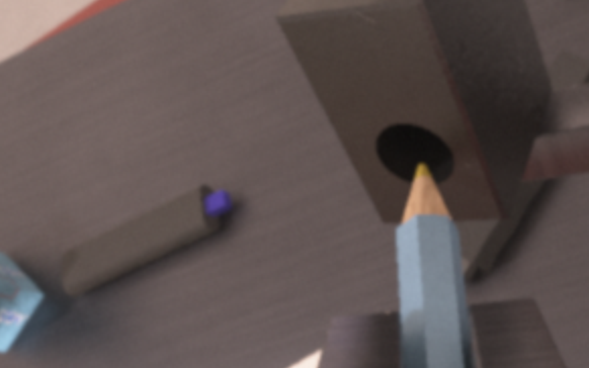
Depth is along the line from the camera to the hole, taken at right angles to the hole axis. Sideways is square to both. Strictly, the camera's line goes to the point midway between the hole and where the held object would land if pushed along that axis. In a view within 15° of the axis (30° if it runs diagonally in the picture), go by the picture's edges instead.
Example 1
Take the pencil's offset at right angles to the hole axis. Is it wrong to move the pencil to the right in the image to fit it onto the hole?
Yes

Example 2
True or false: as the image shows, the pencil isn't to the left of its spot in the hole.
True

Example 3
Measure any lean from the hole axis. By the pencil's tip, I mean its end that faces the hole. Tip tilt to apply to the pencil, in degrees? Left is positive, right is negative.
-23°
